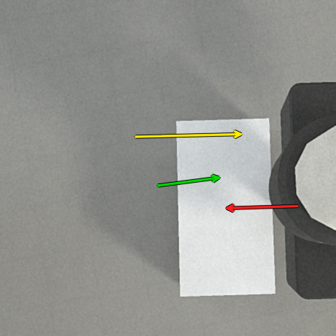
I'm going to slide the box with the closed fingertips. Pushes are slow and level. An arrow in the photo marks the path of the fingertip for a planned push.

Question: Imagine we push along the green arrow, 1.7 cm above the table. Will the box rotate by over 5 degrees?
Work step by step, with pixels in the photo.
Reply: The push goes from (158, 185) to (218, 177).
In the photo, it goes mostly right.
The center of mass is at (225, 207).
The push's line passes above the center of mass.
Pushing right, above the center of mass, turns it clockwise.
Answer: Yes.
